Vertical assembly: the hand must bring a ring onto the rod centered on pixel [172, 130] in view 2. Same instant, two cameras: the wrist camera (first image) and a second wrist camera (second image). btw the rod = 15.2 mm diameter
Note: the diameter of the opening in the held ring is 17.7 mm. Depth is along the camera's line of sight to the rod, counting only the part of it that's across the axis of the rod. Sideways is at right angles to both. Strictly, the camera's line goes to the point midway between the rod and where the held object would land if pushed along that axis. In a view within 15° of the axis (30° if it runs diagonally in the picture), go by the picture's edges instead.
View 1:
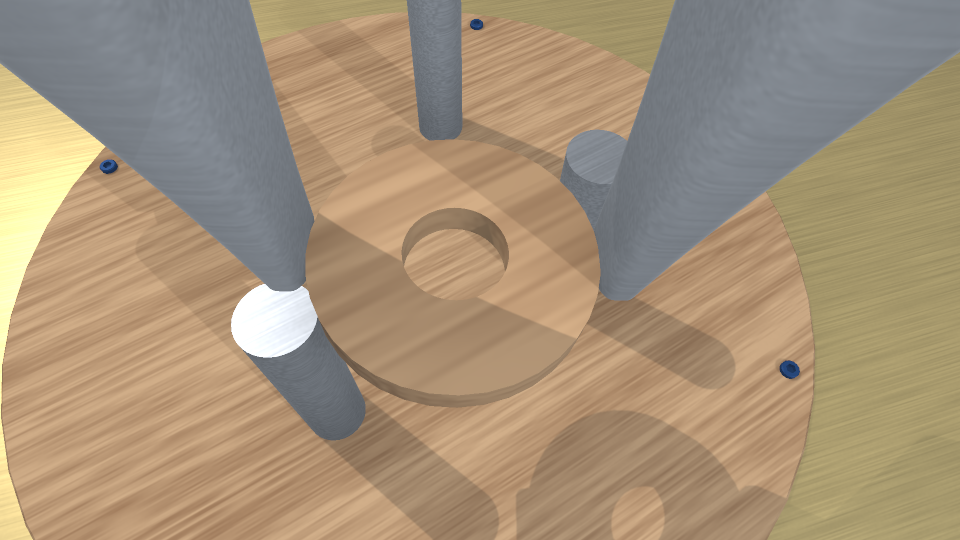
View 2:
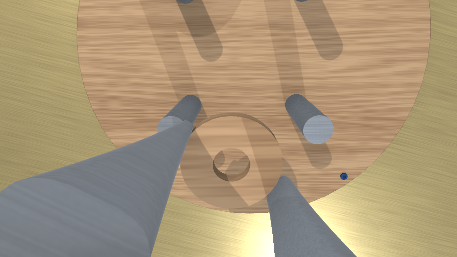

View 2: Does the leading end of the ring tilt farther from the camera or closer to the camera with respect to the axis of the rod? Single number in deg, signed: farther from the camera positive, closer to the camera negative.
-1
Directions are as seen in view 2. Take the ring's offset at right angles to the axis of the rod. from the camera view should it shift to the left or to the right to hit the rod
to the left
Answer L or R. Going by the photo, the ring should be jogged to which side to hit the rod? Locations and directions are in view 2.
L
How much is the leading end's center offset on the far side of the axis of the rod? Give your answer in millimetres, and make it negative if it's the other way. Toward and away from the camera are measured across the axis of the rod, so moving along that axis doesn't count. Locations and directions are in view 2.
+0.4
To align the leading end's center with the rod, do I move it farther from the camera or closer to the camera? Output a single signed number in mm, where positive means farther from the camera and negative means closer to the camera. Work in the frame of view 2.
-0.4
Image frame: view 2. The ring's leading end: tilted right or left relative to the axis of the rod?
Left
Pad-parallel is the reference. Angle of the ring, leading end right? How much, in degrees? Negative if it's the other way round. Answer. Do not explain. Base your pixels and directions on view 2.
-1
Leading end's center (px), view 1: (454, 271)
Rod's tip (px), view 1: (274, 317)
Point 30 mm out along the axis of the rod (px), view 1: (212, 224)
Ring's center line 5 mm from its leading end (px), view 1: (455, 257)
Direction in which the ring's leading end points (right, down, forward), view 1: [-0.07, 0.49, 0.87]
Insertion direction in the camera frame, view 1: [-0.03, 0.50, 0.87]
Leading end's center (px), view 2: (231, 159)
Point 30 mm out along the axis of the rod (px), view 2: (155, 152)
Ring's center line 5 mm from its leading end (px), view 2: (231, 163)
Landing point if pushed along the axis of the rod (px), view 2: (231, 152)
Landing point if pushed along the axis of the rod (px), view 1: (455, 292)
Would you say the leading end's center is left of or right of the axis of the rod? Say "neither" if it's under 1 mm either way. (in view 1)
Right
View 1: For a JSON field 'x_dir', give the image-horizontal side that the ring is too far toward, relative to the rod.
right
